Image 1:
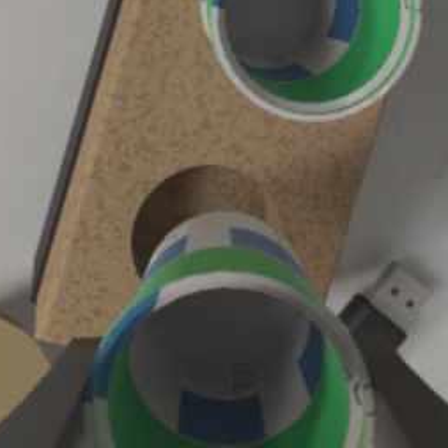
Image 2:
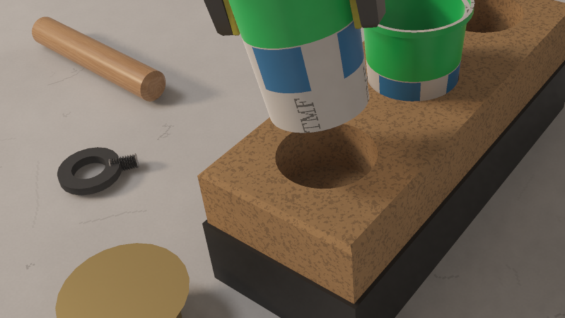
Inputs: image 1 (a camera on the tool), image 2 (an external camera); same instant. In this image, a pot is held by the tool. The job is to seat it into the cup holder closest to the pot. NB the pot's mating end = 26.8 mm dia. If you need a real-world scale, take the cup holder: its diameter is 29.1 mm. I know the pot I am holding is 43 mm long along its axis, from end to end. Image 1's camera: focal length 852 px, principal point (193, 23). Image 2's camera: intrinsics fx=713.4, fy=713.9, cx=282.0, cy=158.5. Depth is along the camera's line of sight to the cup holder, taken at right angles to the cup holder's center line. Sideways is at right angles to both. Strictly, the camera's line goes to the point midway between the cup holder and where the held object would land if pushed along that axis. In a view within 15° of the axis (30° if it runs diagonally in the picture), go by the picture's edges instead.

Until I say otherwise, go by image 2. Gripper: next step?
Swing the pot's tail end 8 degrees to the right and 7 degrees toward the viewer, pivoting on its leading end. Shift the pot 0.10 cm to the right and 0.19 cm away from the viewer. Then push it straight in.
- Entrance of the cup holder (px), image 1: (207, 239)
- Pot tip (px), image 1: (224, 290)
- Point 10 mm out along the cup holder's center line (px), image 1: (216, 258)
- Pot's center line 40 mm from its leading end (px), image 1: (228, 404)
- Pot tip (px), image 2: (319, 104)
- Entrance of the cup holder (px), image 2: (326, 153)
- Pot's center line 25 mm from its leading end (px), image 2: (298, 18)
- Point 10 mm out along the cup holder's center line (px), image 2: (324, 126)
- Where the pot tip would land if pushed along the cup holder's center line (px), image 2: (322, 158)
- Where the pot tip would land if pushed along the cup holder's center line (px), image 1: (206, 251)
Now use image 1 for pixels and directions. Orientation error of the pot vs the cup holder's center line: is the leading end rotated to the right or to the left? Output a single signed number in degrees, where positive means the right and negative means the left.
8
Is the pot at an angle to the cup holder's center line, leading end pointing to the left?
No
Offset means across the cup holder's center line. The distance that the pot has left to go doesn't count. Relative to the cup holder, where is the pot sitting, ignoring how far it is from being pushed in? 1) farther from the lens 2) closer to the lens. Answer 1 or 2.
1
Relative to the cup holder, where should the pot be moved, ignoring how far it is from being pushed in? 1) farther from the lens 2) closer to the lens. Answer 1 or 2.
2
